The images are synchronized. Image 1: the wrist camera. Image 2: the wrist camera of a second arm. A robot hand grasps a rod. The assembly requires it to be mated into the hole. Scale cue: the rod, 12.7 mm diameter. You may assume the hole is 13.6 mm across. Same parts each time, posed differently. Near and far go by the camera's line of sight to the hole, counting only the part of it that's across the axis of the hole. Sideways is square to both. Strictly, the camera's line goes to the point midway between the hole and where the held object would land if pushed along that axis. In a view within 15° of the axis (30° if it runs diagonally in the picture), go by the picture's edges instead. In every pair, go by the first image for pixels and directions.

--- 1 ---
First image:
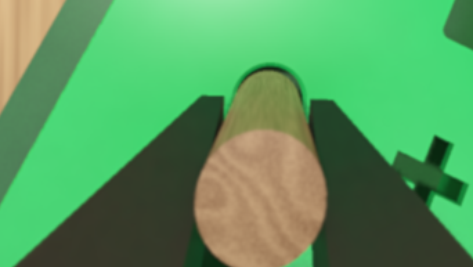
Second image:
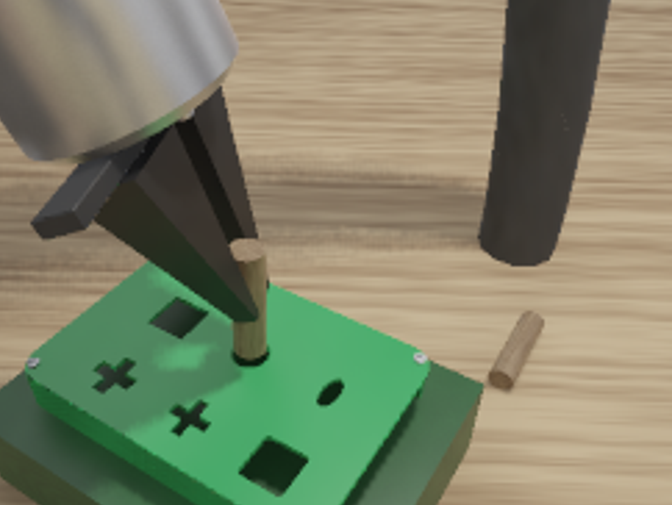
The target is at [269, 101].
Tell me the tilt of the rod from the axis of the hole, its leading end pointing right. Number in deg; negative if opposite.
1
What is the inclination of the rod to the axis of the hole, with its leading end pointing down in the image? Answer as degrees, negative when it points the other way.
2
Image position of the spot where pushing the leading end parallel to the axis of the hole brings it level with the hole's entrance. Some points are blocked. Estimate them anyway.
[267, 101]
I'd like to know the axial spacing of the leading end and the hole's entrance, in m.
0.0031 m

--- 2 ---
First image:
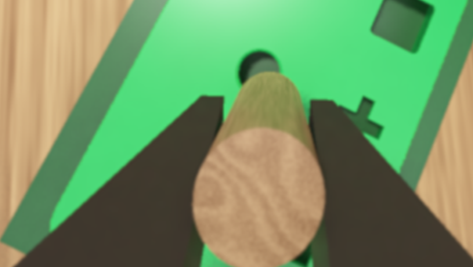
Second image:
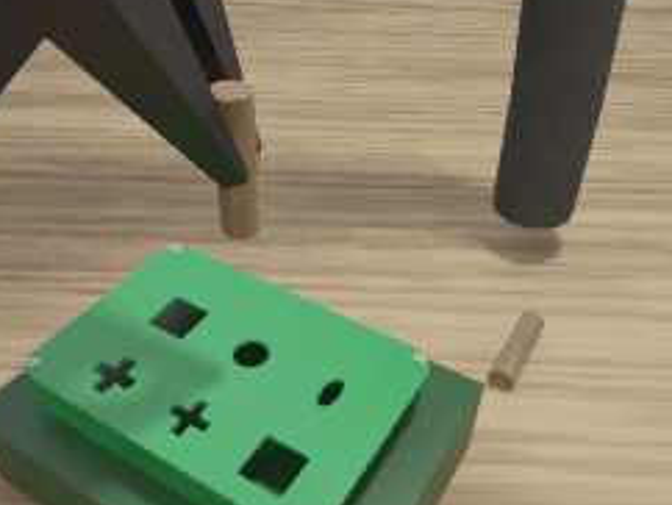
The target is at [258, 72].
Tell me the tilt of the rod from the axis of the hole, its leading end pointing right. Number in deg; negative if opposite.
0
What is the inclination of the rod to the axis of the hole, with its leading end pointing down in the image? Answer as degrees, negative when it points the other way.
0
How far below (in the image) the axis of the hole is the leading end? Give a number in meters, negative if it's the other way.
-0.0016
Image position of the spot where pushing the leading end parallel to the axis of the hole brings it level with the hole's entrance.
[271, 67]
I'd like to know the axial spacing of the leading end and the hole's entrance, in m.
0.0634 m

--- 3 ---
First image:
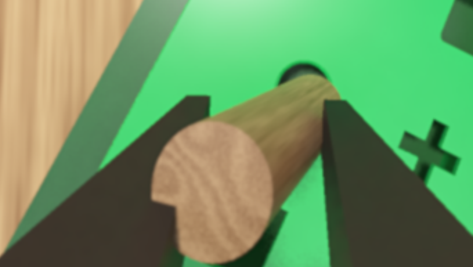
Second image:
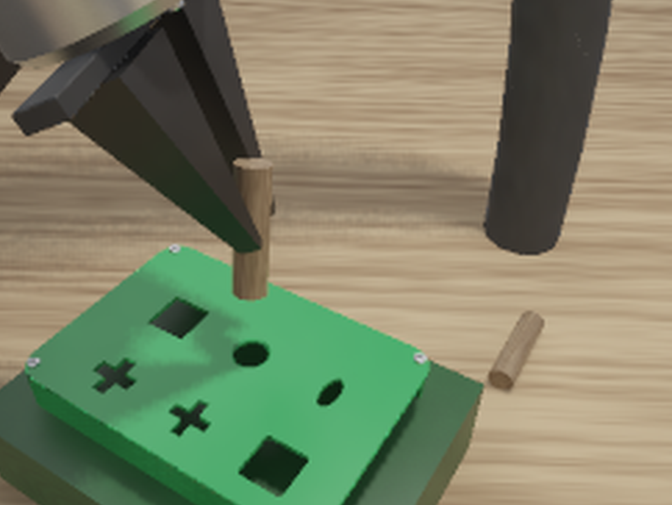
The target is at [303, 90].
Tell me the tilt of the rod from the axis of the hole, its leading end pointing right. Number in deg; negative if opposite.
17
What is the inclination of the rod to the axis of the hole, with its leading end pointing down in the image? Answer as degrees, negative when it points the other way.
2
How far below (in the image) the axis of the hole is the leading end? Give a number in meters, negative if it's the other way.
-0.0015
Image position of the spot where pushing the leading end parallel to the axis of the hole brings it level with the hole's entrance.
[301, 84]
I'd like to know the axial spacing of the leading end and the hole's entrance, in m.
0.0312 m

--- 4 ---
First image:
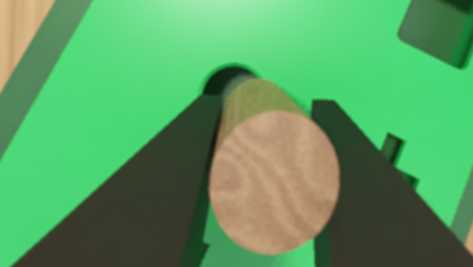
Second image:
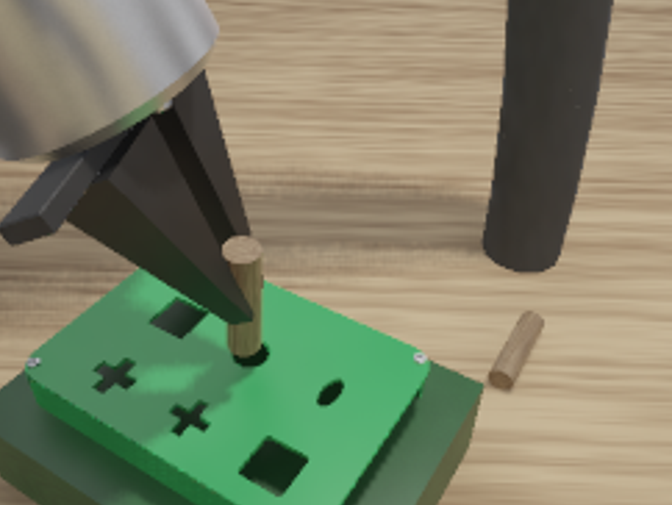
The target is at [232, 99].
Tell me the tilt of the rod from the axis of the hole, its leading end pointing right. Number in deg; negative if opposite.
-4
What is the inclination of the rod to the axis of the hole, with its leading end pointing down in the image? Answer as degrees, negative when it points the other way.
4
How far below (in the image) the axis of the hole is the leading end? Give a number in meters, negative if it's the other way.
0.0006
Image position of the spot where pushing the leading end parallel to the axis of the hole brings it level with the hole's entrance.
[258, 101]
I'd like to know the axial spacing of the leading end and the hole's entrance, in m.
0.0117 m

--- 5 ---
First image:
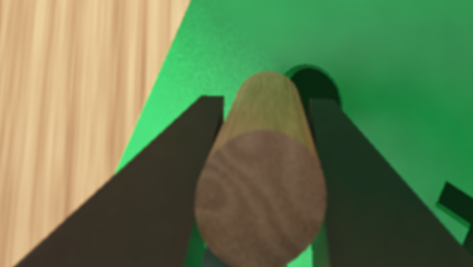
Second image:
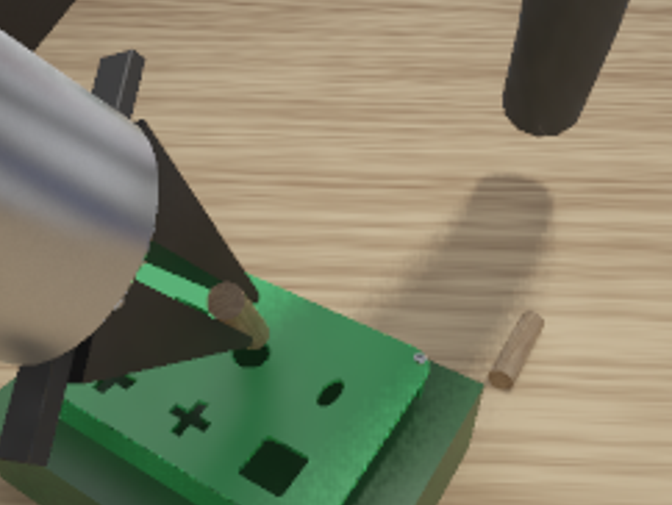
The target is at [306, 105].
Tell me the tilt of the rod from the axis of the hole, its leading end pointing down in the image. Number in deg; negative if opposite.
-11
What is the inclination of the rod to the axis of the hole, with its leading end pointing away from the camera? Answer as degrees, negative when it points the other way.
30
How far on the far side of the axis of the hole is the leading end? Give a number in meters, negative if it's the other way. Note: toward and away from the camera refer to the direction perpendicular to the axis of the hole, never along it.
0.0065
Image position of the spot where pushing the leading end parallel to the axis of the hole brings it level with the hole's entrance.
[276, 102]
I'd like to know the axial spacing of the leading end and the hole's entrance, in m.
0.0037 m

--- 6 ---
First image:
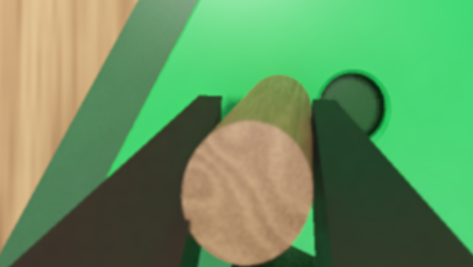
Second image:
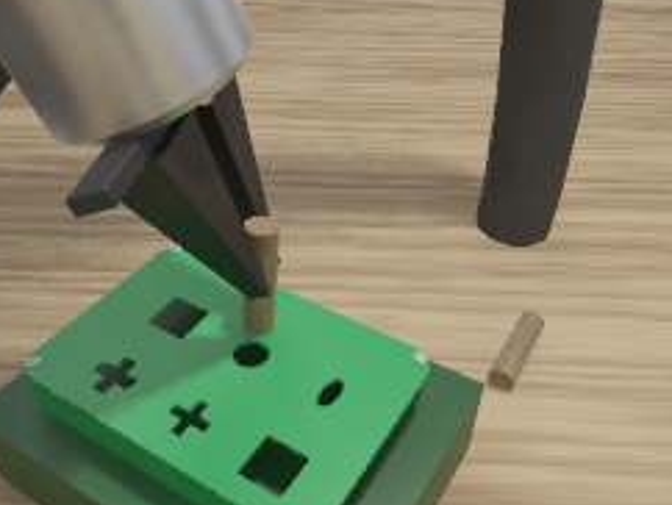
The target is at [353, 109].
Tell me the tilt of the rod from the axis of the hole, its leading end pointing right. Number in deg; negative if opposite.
4
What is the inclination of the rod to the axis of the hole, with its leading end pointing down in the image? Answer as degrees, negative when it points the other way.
4
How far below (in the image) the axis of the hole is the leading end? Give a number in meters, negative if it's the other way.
-0.0005
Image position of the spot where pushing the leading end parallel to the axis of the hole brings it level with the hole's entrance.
[278, 108]
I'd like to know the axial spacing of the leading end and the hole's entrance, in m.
0.0008 m
